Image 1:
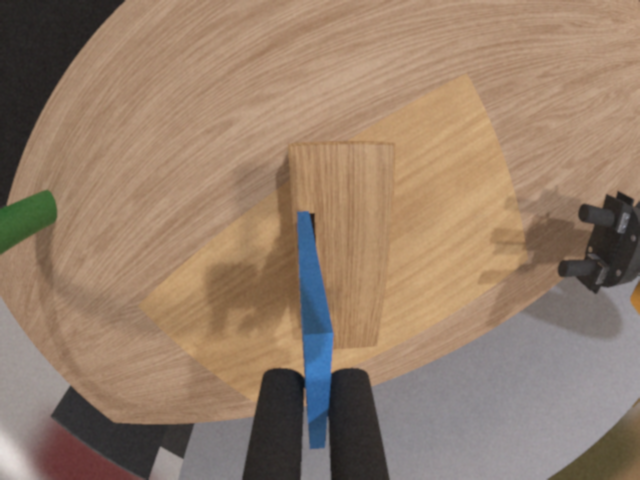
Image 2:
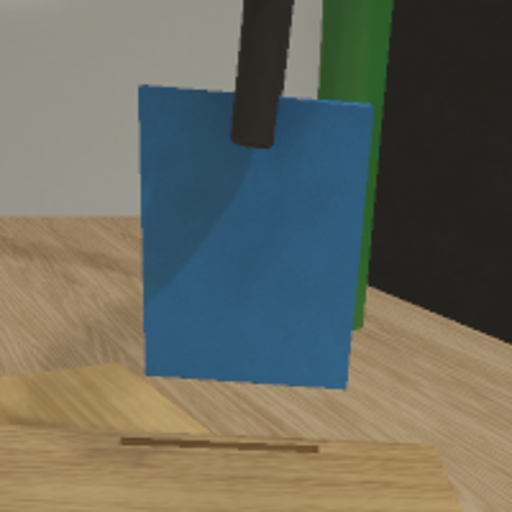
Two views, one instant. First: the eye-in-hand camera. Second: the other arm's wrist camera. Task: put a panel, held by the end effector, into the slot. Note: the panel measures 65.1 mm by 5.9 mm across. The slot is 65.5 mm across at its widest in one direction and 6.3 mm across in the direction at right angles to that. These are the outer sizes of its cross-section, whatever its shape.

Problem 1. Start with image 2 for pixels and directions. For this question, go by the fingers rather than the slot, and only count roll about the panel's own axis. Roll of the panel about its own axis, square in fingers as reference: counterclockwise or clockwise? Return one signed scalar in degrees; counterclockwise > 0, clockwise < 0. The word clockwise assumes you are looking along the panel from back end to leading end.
0
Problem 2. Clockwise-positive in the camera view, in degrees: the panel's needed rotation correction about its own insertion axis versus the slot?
-2°
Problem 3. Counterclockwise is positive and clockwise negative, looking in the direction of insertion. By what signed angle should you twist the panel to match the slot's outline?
+2°
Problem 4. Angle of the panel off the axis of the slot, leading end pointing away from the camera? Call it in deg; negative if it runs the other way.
5
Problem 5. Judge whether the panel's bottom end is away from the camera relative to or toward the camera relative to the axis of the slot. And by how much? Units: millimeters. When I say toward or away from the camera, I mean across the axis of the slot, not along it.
away, 3.3 mm
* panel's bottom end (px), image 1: (304, 267)
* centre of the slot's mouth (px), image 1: (312, 261)
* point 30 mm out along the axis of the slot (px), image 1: (311, 287)
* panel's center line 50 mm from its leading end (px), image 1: (309, 329)
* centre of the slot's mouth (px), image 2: (220, 445)
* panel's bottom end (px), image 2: (247, 379)
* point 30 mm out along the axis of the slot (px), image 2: (221, 358)
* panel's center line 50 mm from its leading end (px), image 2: (252, 226)
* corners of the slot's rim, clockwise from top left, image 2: (121, 437), (318, 445), (319, 453), (117, 444)
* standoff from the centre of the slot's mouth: 22.2 mm
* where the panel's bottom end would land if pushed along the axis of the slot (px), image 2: (245, 441)
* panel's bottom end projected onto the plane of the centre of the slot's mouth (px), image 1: (305, 250)
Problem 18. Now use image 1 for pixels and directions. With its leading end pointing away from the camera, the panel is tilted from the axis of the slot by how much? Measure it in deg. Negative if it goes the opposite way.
1
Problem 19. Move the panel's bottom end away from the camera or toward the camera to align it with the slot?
away
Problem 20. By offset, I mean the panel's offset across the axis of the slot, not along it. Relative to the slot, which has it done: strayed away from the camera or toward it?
toward
